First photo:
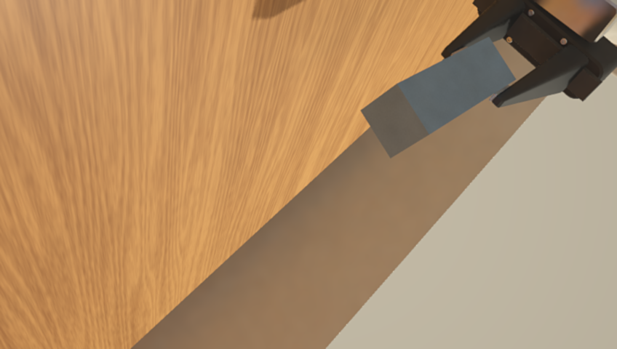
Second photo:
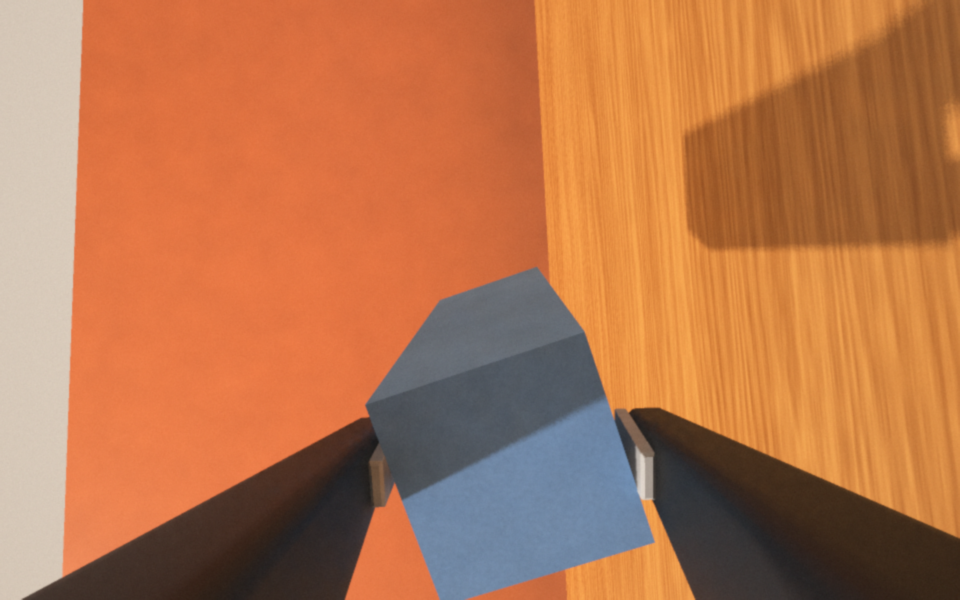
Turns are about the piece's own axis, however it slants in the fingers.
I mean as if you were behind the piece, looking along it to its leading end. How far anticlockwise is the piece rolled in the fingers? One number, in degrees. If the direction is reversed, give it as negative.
17
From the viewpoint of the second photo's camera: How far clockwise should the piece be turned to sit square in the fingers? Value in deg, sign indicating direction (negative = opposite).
17
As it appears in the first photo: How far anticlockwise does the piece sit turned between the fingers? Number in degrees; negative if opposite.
-17
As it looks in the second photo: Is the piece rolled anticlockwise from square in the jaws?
Yes
